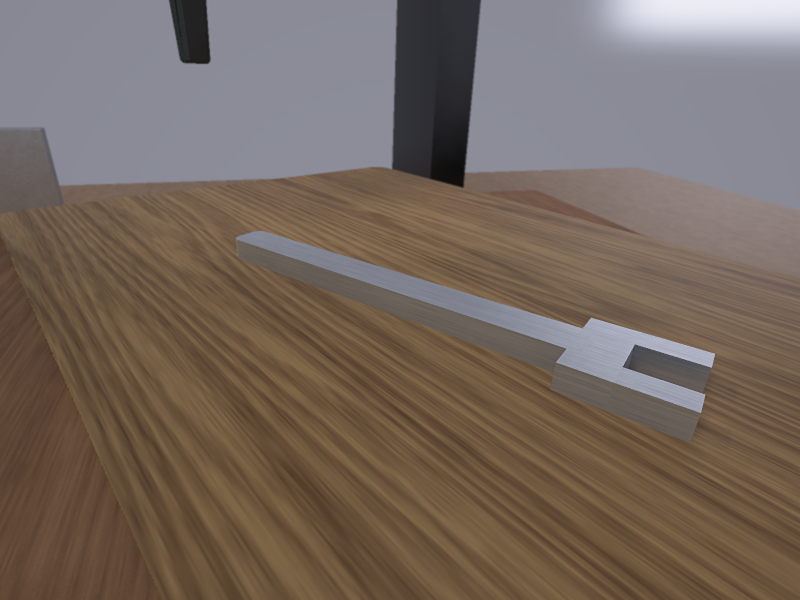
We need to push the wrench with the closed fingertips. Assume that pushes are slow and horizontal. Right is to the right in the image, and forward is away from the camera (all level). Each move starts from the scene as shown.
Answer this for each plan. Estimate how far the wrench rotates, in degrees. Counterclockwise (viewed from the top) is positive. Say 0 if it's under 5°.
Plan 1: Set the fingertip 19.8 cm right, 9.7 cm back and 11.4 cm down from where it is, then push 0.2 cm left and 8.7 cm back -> -20
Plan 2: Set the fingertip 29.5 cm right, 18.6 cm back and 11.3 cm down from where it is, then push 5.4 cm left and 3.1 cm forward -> 0
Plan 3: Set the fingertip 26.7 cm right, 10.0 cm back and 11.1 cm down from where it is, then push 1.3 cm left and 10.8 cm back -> -17
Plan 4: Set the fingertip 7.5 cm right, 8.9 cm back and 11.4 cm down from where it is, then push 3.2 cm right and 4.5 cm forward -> -15
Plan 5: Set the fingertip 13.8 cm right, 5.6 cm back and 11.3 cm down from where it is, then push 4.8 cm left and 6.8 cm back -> 30
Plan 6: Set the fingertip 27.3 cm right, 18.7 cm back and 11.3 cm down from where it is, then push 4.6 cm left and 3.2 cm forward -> 0
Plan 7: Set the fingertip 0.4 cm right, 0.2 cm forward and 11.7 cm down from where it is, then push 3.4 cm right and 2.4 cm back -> 0
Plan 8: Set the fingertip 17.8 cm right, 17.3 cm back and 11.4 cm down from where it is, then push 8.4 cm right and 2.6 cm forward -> 22
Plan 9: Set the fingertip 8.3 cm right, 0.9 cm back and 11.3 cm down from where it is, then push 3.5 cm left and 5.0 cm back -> 14
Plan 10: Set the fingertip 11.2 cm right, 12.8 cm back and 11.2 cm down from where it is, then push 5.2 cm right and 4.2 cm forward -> -14
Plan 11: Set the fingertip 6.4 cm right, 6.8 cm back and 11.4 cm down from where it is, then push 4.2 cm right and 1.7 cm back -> 0
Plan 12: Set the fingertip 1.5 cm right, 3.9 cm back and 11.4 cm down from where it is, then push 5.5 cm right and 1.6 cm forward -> -11
